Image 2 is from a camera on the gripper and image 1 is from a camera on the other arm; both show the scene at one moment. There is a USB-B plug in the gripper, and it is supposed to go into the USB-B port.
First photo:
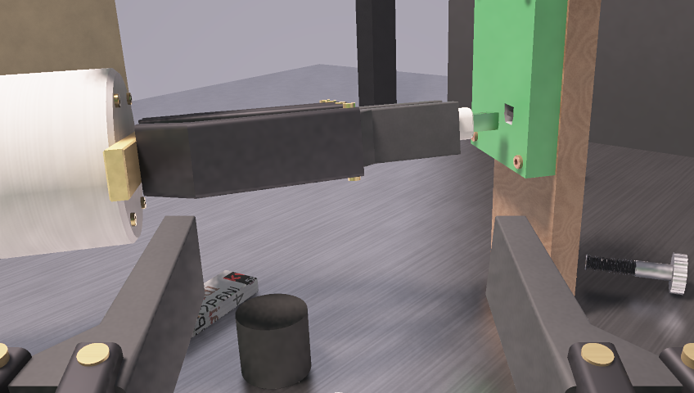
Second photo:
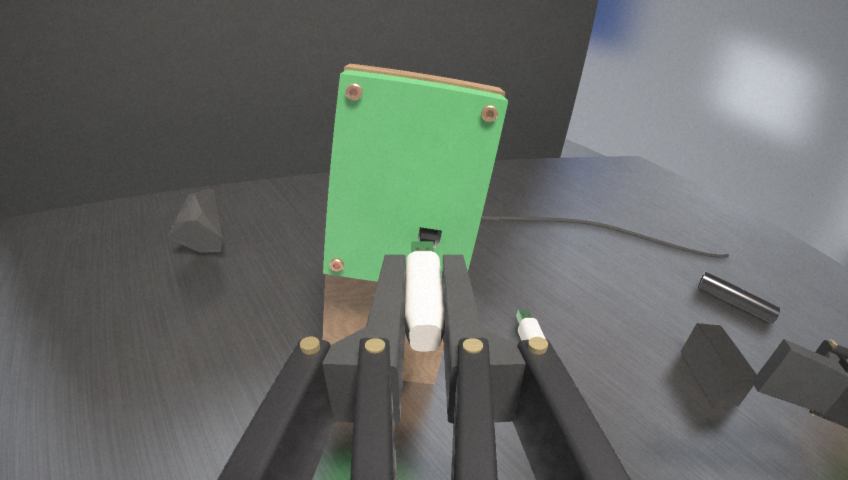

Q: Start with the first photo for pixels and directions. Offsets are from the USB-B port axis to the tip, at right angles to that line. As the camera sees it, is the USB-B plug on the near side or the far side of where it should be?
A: the far side
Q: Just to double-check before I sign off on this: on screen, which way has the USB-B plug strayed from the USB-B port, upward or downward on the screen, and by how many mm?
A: Downward, 2.1 mm
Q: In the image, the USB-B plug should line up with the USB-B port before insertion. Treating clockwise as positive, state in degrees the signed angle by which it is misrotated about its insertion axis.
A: -9.4°
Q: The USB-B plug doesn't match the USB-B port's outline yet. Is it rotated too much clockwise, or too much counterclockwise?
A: It's rotated too much counterclockwise.
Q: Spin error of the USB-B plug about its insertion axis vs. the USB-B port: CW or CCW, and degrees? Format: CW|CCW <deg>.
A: CCW 9.4
